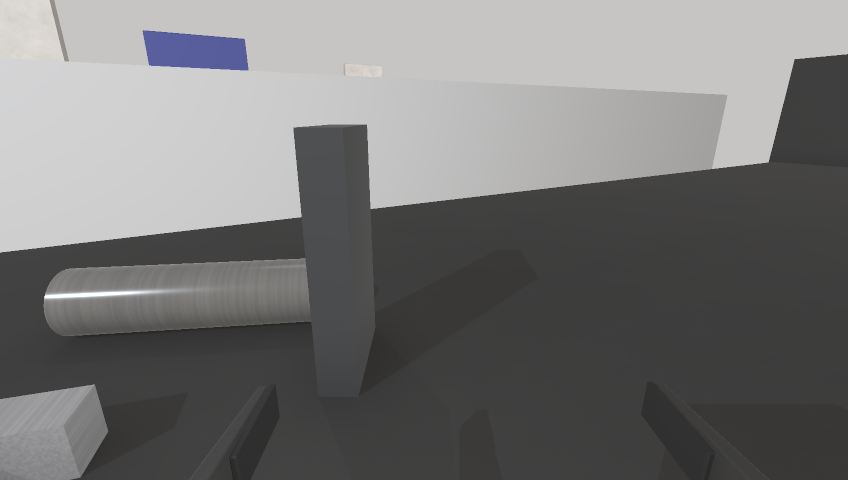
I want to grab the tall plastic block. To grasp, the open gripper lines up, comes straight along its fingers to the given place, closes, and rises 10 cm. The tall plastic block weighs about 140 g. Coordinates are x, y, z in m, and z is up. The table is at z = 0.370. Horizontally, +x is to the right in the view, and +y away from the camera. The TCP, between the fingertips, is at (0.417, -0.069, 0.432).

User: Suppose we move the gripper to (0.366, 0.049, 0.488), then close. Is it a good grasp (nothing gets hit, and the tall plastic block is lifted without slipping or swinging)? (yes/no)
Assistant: yes

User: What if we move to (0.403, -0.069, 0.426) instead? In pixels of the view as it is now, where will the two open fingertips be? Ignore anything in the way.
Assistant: (225, 419) and (584, 416)

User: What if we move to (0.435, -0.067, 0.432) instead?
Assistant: (352, 396) and (711, 393)

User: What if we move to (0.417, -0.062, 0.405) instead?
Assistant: (297, 461) and (614, 459)

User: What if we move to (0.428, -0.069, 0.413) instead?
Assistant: (329, 463) and (676, 460)
